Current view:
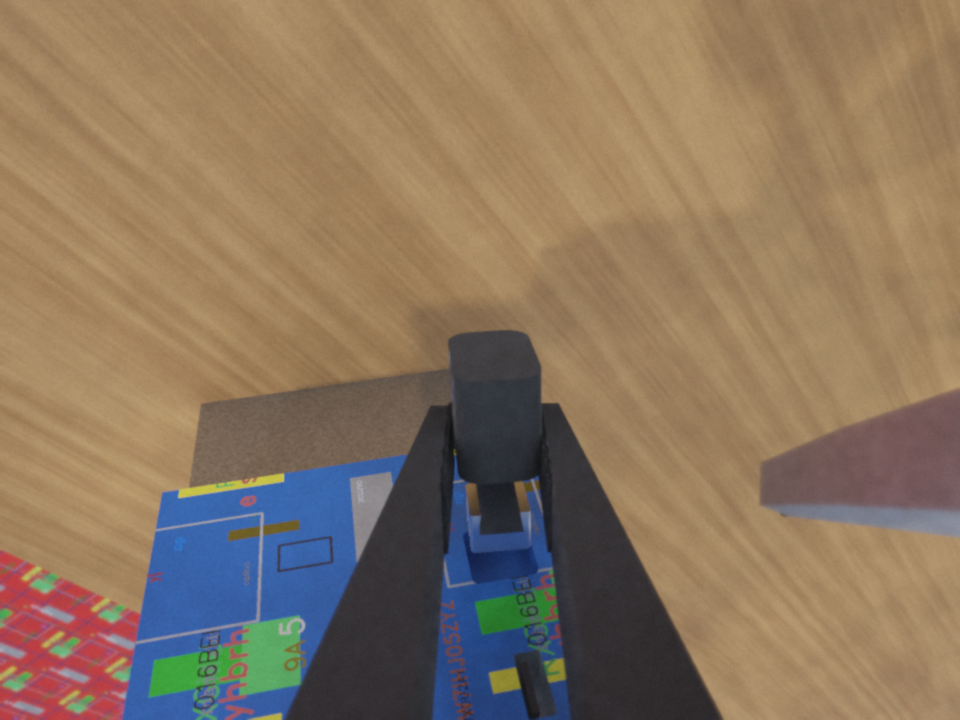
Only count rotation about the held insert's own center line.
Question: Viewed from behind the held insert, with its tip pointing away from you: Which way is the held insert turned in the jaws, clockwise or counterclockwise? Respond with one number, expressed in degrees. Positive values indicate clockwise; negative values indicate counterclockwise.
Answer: -6
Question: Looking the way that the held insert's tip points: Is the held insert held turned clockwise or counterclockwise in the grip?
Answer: Counterclockwise
